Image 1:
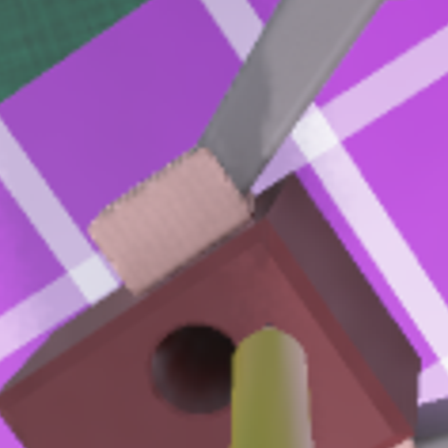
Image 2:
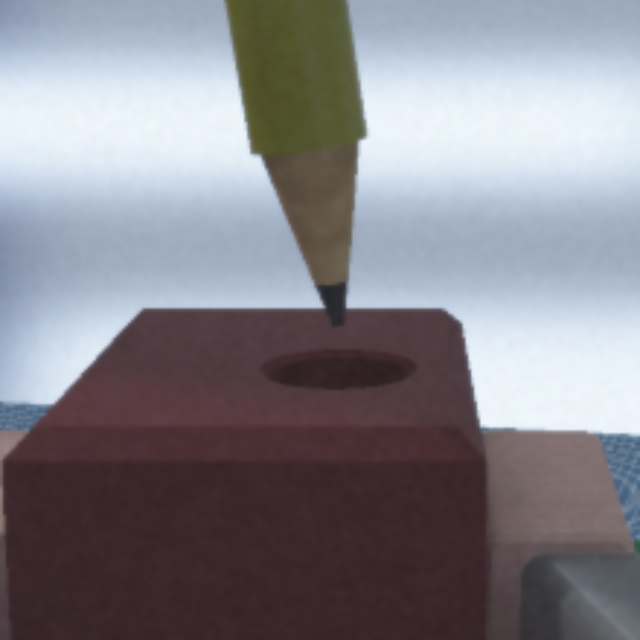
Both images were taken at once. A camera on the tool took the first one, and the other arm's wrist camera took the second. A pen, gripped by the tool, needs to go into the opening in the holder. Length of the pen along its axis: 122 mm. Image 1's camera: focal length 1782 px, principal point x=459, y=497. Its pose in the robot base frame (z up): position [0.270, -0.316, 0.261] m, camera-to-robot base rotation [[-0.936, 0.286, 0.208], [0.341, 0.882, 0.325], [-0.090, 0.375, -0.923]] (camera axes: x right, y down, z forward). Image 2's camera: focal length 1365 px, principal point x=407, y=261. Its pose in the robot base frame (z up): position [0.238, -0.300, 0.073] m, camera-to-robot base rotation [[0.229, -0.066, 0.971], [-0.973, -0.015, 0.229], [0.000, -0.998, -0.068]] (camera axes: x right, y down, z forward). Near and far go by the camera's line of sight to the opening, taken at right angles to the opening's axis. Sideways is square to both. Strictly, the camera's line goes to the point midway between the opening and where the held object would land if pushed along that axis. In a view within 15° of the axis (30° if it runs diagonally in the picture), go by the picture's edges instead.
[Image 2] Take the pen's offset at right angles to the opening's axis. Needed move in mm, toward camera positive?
-12 mm
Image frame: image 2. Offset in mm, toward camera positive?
12 mm
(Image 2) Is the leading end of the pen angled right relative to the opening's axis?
Yes
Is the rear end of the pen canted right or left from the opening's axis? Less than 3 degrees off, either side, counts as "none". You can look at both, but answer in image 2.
Left
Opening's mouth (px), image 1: x=197, y=371
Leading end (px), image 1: x=269, y=326
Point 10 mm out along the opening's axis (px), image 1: x=186, y=392
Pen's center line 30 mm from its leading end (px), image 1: x=271, y=423
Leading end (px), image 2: x=338, y=325
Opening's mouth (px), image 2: x=338, y=368
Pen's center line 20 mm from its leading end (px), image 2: x=292, y=38
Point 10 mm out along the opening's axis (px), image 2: x=337, y=243
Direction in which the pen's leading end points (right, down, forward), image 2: [0.14, 0.97, 0.20]
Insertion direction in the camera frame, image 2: [0.00, 0.98, 0.18]
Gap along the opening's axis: 6 mm
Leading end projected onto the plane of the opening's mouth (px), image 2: x=339, y=410
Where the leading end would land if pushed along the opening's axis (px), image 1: x=274, y=315
